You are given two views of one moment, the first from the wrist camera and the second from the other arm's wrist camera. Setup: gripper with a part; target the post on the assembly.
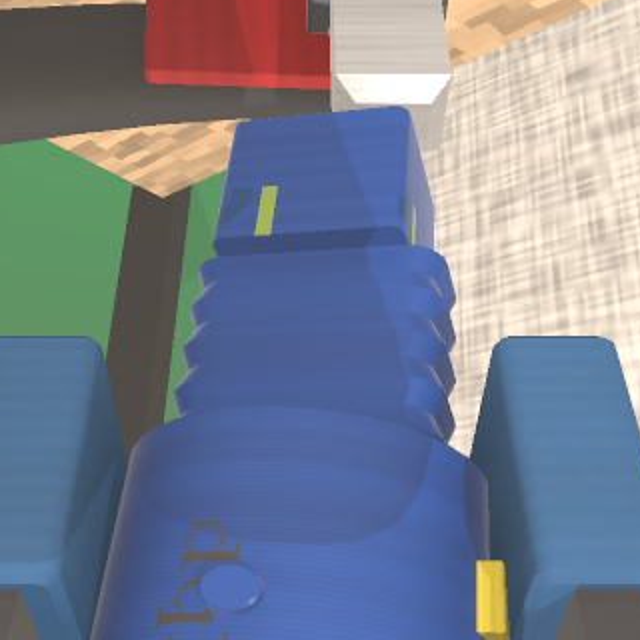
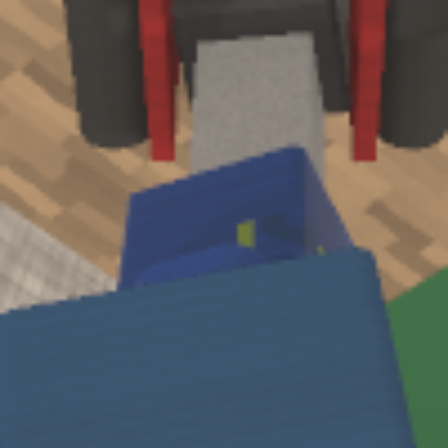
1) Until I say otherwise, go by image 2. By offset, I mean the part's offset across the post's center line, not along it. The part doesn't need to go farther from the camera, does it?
Yes, it does.
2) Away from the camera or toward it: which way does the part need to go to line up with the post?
away
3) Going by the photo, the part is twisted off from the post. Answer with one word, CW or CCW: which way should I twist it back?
CW
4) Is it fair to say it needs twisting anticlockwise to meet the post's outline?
No
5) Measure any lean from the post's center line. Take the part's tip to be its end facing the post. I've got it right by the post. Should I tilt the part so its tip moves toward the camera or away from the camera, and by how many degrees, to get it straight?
Tip toward the camera, 6°
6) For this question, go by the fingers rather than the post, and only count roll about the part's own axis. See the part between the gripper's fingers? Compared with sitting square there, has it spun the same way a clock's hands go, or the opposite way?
It has spun the opposite way to a clock's hands, by 15°.
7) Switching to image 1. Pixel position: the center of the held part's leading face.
(338, 168)
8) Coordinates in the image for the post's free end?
(390, 128)
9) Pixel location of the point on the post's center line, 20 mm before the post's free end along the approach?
(408, 351)
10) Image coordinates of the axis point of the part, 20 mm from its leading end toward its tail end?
(314, 408)
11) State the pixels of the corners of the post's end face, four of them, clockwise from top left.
(355, 102), (431, 102), (424, 152), (352, 152)
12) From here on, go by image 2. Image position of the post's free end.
(258, 230)
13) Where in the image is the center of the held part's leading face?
(248, 233)
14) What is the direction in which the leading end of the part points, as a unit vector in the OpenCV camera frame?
[0.03, -0.65, 0.76]
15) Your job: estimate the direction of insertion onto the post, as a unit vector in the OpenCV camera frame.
[0.01, -0.72, 0.69]
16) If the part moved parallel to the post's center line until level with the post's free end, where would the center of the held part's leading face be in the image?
(250, 190)
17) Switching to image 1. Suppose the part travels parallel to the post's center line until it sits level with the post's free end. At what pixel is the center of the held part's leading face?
(337, 128)
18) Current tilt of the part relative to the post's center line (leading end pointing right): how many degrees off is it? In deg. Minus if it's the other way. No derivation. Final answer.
+6
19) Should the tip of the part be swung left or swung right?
It should be swung left.
